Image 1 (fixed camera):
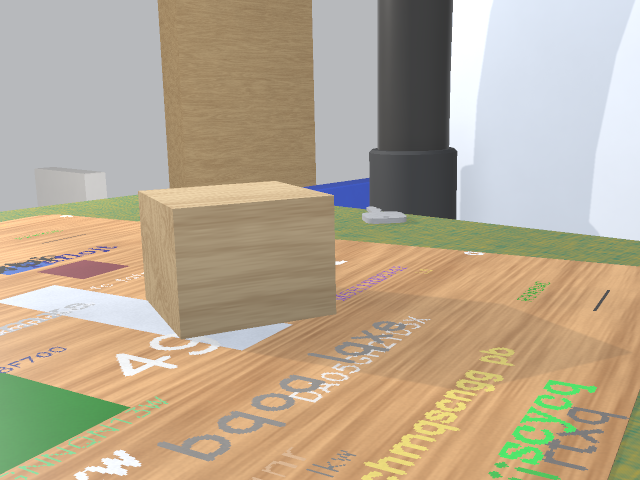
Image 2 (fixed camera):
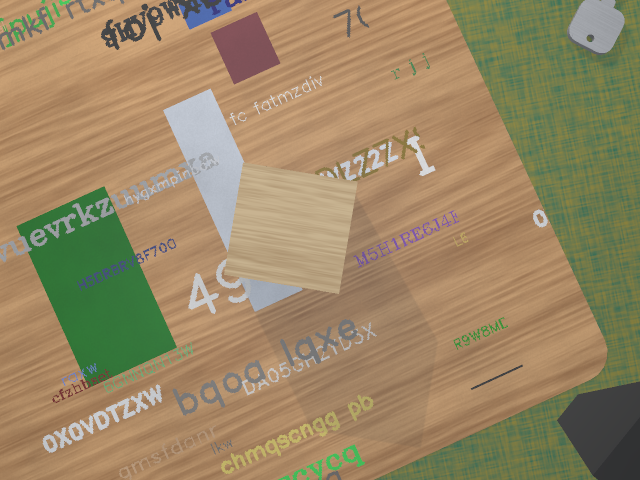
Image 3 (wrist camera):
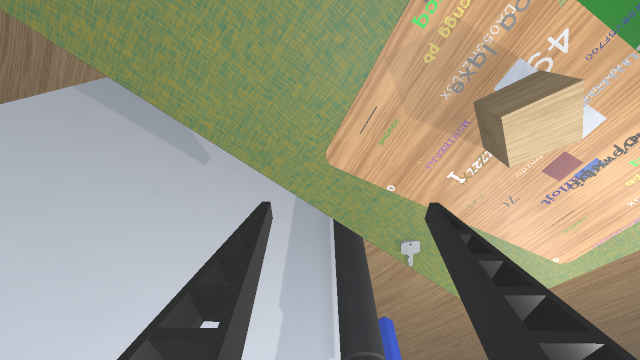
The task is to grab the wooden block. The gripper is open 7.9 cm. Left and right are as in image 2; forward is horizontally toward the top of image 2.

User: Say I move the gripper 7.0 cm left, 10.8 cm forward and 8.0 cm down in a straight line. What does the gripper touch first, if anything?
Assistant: Nothing
